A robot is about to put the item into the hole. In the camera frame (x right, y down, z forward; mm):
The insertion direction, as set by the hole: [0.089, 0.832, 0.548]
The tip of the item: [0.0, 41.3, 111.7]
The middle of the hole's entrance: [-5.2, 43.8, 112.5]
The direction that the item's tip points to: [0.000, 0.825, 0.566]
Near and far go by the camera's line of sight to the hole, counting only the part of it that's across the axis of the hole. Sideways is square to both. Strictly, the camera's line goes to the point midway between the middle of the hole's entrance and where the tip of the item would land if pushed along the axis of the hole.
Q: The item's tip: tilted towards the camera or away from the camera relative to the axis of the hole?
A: away

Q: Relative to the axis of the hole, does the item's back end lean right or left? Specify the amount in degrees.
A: right, 4.9°

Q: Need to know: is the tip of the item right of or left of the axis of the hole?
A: right
